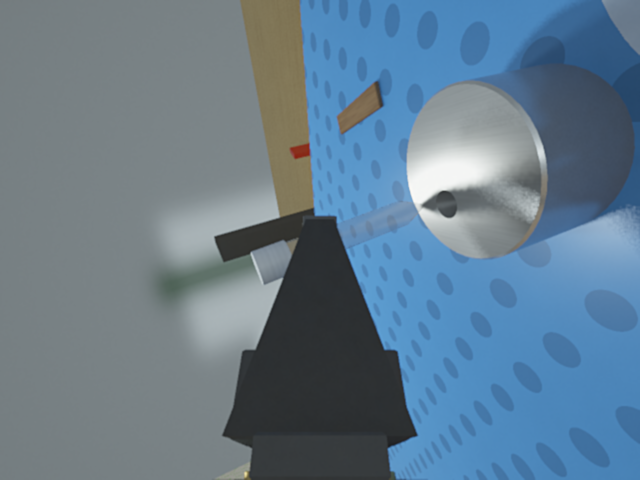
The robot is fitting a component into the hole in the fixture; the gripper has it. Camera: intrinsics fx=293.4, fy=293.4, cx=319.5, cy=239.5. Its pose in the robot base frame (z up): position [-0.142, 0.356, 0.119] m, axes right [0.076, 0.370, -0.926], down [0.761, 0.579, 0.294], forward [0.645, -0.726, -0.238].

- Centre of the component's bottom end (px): (420, 206)
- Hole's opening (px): (446, 204)
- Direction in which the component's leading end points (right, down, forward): [0.90, -0.34, 0.28]
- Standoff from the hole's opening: 0.2 mm

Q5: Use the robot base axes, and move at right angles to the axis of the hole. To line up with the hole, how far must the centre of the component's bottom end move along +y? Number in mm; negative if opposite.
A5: 14.5

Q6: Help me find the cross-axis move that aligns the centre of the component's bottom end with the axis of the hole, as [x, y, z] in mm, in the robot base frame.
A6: [-9.4, 14.5, 0.0]

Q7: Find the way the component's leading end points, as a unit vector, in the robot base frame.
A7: [-0.01, -0.06, -1.00]

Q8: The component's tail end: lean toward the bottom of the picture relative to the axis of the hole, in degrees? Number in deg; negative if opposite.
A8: 3

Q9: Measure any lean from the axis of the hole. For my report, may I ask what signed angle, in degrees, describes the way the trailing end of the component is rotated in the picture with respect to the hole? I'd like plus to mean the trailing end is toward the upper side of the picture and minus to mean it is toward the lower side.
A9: -3°

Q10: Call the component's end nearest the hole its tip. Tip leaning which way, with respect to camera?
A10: Away from the camera.

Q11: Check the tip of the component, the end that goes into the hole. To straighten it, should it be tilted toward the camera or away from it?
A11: Toward the camera

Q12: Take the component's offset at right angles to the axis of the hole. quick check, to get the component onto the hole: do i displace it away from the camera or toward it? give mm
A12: toward the camera, 17.1 mm
